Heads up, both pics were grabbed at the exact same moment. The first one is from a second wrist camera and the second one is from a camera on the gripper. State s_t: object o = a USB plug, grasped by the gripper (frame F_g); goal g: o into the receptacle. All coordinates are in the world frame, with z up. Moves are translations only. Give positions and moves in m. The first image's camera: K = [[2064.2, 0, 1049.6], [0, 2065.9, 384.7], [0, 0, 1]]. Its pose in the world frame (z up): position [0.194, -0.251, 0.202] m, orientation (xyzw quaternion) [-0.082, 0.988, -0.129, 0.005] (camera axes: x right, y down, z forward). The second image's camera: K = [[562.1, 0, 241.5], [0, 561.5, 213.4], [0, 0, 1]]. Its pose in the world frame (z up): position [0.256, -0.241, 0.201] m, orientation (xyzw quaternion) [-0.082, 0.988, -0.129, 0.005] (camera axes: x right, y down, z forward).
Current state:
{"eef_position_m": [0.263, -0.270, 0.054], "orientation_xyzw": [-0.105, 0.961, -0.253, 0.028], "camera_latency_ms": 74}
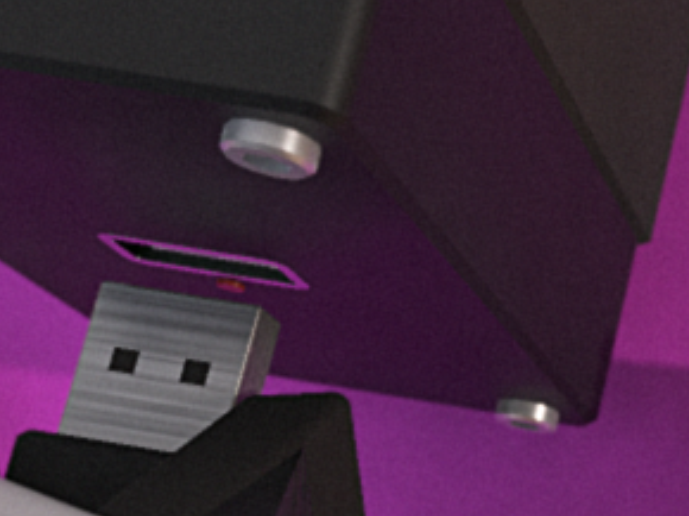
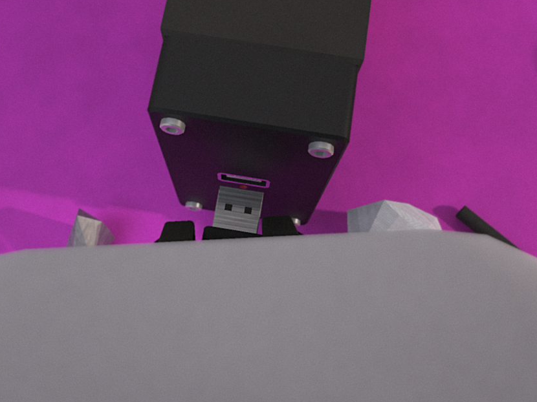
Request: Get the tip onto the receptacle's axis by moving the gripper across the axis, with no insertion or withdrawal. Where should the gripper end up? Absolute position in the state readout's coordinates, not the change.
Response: [0.263, -0.270, 0.054]
